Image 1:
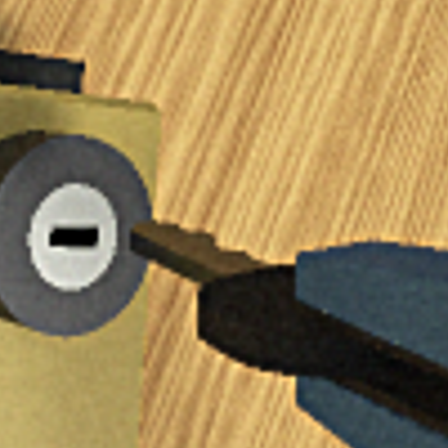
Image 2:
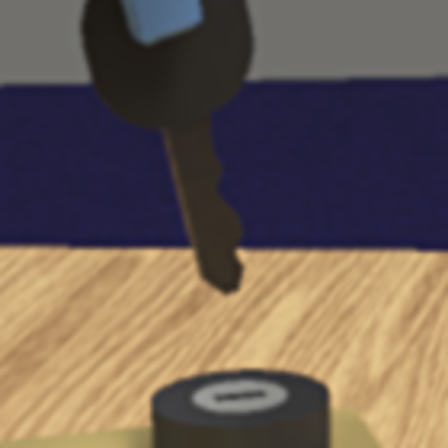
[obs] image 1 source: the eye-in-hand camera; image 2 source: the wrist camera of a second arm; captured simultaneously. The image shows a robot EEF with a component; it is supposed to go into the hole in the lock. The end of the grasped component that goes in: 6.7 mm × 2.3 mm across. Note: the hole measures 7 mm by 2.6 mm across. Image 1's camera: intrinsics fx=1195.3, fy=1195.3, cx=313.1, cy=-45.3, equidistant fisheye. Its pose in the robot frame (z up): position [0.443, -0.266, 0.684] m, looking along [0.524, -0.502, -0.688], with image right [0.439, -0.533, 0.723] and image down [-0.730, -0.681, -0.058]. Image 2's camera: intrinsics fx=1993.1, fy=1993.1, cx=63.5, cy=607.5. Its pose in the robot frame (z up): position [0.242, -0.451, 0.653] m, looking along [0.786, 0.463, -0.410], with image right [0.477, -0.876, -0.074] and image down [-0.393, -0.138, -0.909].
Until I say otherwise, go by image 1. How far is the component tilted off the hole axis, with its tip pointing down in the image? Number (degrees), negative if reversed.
-7
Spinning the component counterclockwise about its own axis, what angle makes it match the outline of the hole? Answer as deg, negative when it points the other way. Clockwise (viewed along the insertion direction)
-10
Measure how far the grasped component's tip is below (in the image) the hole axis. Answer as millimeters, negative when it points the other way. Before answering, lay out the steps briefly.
Tip at (146, 231), hole at (74, 236)
Gap along the axis ≈ 14.1 mm
Pushed straight in, it lands at (72, 217)
Its miss has a component of 19.1 px up in the image
Scale that way ≈ 8.32 px/mm
Offset = 19.1 / 8.32 = 2.3 mm
Answer: -2.3
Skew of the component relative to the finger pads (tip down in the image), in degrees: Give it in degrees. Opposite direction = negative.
0
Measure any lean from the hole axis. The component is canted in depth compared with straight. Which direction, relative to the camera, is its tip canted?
Away from the camera
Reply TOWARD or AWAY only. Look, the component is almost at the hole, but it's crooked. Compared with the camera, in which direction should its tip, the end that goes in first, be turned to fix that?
TOWARD
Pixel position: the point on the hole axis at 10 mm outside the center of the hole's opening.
(124, 247)
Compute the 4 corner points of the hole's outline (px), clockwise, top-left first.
(50, 225), (98, 227), (96, 248), (49, 247)
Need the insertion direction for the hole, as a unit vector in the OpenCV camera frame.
[-0.72, 0.06, 0.69]
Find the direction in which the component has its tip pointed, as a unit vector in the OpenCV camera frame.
[-0.56, -0.01, 0.83]
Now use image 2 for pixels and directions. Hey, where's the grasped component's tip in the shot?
(230, 290)
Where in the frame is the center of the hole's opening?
(239, 396)
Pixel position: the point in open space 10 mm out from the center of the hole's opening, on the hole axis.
(236, 325)
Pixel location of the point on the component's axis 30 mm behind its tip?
(177, 76)
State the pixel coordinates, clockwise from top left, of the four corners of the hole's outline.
(212, 395), (263, 391), (266, 396), (215, 401)
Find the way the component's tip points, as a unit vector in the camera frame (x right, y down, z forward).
[0.26, 0.82, 0.50]
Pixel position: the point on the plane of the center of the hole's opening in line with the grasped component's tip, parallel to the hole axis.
(234, 391)
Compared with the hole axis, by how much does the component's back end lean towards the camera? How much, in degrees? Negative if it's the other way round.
8
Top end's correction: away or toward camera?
away
